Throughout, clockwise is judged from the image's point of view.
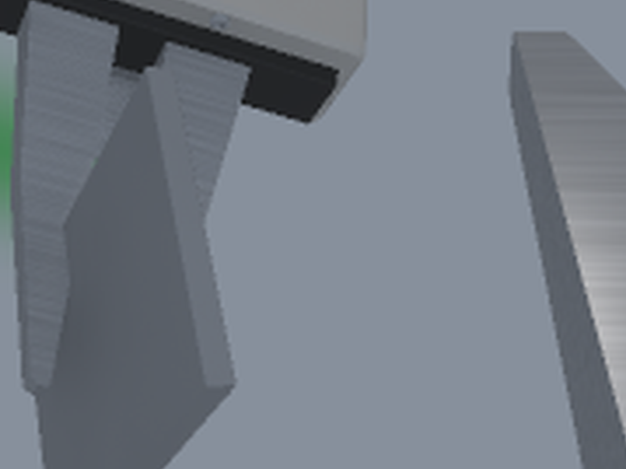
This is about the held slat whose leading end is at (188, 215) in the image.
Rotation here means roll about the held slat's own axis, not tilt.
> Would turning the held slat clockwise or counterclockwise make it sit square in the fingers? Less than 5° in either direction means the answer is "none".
Clockwise
